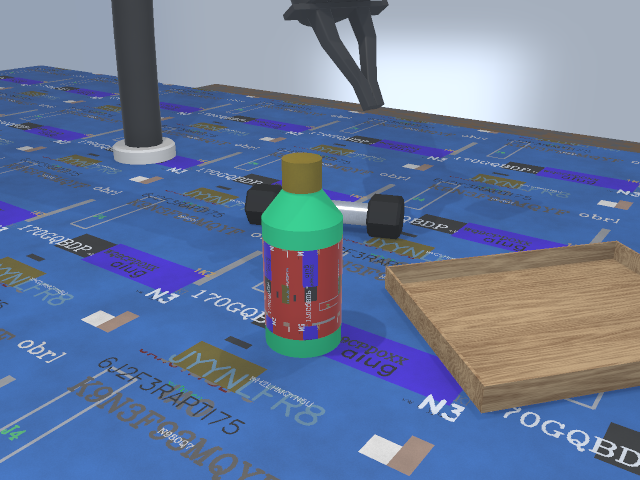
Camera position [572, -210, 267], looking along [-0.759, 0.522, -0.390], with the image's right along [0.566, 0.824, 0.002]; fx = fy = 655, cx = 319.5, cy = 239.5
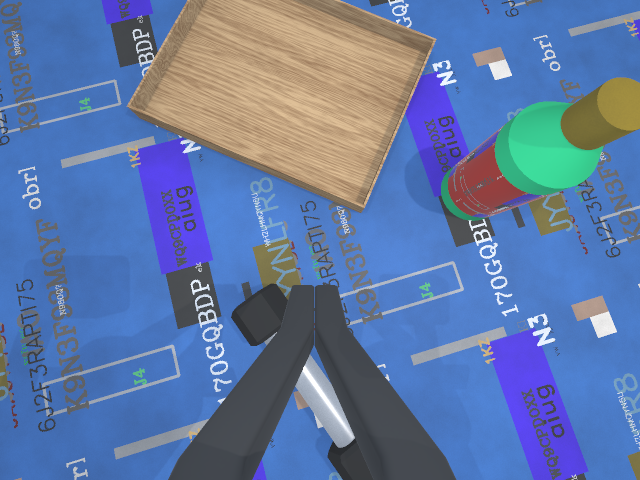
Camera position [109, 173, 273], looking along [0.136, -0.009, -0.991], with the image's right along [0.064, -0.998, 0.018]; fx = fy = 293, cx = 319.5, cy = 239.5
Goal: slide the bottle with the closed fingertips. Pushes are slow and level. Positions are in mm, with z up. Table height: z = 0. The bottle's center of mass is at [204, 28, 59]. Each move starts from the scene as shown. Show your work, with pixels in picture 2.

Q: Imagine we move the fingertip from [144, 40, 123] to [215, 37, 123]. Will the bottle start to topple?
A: Center of mass: [511, 168]
Path: [570, 229] to [569, 104]
The push is 123 mm up, and the edge of the base is 29 mm past the center of mass.
Tipping takes table friction over about 0.2, and most tables have more.
Answer: Yes

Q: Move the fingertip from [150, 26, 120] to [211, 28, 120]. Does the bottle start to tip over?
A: Center of mass: [511, 168]
Path: [592, 221] to [581, 114]
The push is 120 mm up, and the edge of the base is 29 mm past the center of mass.
Tipping takes table friction over about 0.2, and most tables have more.
Answer: Yes.
